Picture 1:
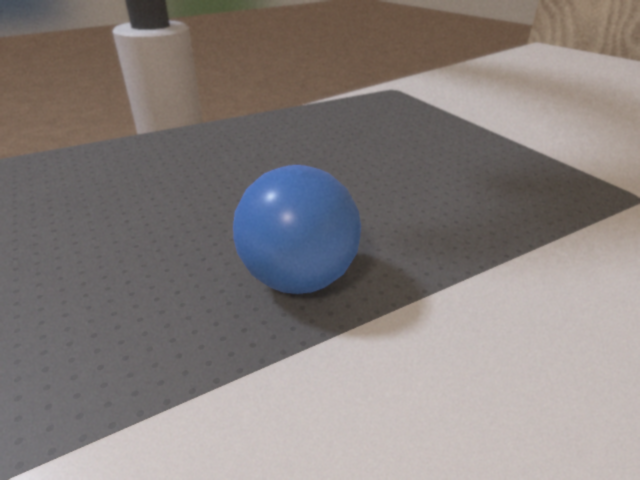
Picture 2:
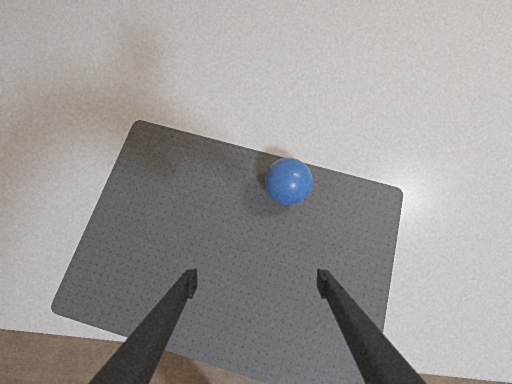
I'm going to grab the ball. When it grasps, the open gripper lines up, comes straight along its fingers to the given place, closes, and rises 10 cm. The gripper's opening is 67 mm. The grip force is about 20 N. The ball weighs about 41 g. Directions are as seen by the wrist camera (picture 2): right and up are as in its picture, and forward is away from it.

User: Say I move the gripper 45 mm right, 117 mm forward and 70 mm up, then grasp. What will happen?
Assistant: The fingers miss it, and close on air.
